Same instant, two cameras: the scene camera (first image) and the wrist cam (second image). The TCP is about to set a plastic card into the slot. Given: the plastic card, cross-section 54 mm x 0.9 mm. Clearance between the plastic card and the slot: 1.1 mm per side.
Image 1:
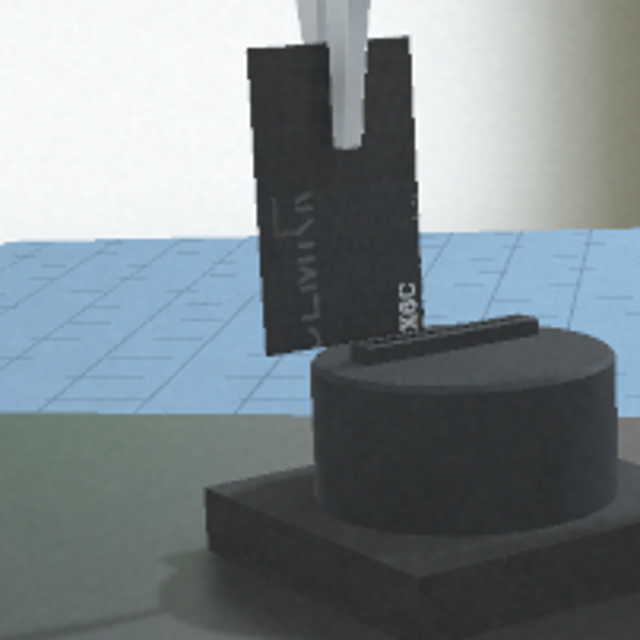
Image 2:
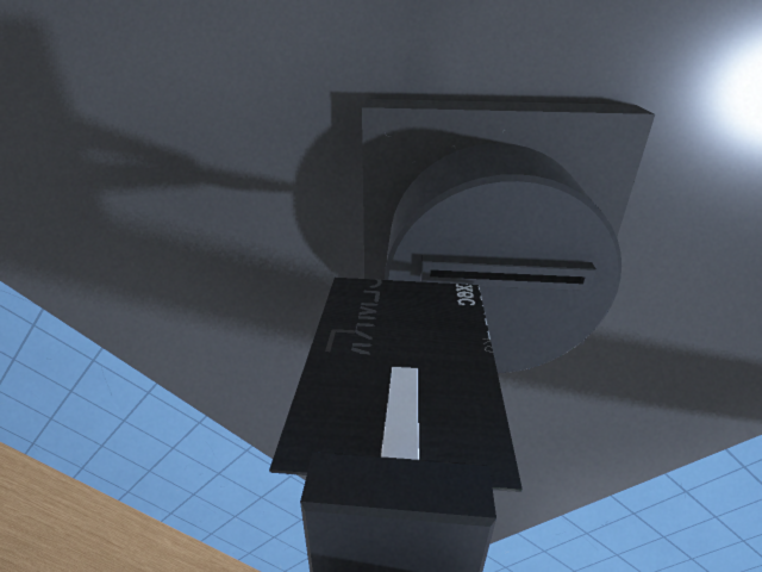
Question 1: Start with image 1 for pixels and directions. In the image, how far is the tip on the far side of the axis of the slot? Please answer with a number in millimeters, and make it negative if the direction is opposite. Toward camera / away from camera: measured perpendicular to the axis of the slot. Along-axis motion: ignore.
-23
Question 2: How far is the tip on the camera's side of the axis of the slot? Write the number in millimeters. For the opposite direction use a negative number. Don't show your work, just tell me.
23
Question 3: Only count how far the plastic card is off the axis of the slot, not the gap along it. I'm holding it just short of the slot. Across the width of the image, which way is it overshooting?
To the left.
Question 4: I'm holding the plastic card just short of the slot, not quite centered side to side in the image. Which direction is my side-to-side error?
Leftward.
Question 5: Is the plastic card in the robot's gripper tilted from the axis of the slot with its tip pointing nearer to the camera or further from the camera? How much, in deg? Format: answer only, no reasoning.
1.4 degrees nearer
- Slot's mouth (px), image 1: (445, 330)
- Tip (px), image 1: (346, 343)
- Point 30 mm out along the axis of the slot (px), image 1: (441, 230)
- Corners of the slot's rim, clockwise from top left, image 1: (364, 343), (516, 316), (523, 317), (370, 344)
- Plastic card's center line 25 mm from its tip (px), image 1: (342, 257)
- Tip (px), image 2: (406, 281)
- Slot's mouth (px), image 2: (506, 276)
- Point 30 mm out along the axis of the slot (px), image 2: (520, 325)
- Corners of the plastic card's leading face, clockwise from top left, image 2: (338, 277), (475, 284), (474, 286), (338, 279)
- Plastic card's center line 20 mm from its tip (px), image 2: (404, 311)
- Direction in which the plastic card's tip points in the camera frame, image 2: [0.08, -0.51, 0.86]
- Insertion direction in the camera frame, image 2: [0.08, -0.53, 0.84]
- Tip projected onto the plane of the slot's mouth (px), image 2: (406, 279)
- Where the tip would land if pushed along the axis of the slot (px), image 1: (347, 350)
